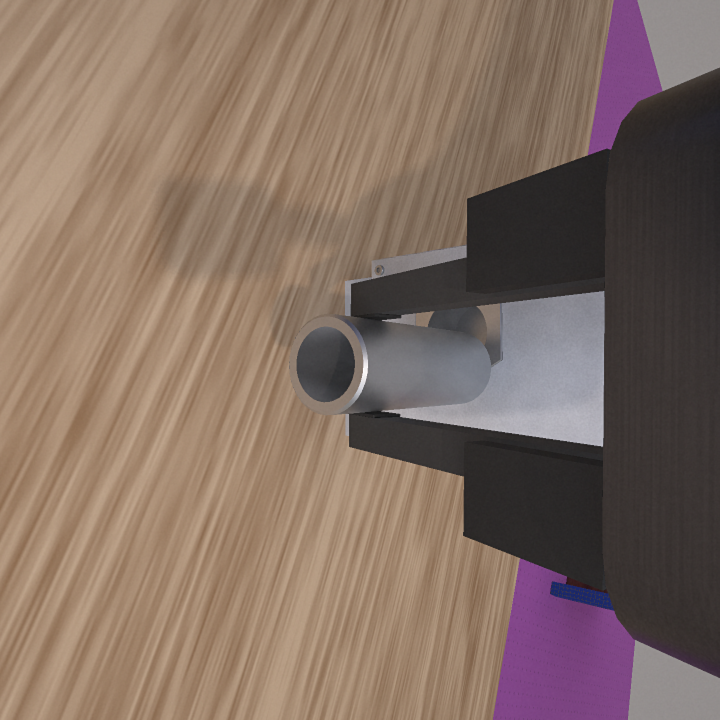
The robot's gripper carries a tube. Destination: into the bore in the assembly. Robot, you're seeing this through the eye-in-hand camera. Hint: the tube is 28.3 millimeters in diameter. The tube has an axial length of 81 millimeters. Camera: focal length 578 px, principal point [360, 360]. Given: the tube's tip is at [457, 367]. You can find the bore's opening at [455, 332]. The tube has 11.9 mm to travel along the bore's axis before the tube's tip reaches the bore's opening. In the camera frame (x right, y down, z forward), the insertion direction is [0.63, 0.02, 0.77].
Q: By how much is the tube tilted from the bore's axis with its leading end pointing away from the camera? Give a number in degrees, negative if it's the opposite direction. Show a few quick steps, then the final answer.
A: Leading end at [457, 367]
50 mm back along its center line: [386, 366]
If it were straight, that would be at [379, 367]
The difference has a component of 7.3 px closer to the camera
At about 2.48 px/mm, that's 7.3 / 2.48 = 2.9 mm
Its tail end leans asin(2.9 / 50) = 3° that way, so its leading end points farther from the camera
Final answer: +3
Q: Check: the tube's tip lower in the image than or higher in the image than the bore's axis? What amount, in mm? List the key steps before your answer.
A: Leading end at [457, 367], bore at [455, 332]
Gap along the axis ≈ 11.9 mm
Pushed straight in, it lands at [471, 368]
Its miss has a component of 34.1 px down in the image
Scale that way ≈ 2.43 px/mm
Offset = 34.1 / 2.43 = 14.0 mm
Final answer: 14.0 mm lower
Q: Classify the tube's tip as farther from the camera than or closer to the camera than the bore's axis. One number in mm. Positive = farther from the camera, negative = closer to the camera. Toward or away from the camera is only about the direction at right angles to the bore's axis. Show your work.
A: Leading end at [457, 367], bore at [455, 332]
Gap along the axis ≈ 11.9 mm
Pushed straight in, it lands at [471, 368]
Its miss has a component of 18.1 px closer to the camera
Scale that way ≈ 2.16 px/mm
Offset = 18.1 / 2.16 = 8.4 mm
Final answer: -8.4
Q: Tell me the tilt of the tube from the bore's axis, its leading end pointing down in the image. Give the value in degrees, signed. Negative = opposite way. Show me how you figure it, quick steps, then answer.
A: Leading end at [457, 367]
50 mm back along its center line: [386, 366]
If it were straight, that would be at [379, 367]
The difference has a component of 1.7 px up in the image
At about 3.1 px/mm, that's 1.7 / 3.1 = 0.5 mm
Its tail end leans asin(0.5 / 50) = 1° that way, so its leading end points down in the image
Final answer: +1
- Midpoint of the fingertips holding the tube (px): [360, 365]
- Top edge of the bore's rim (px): [457, 298]
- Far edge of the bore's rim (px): [426, 331]
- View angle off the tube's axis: 26 degrees
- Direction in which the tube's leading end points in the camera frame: [0.59, 0.02, 0.81]
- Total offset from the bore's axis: 16.3 mm
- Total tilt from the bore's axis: 3 degrees
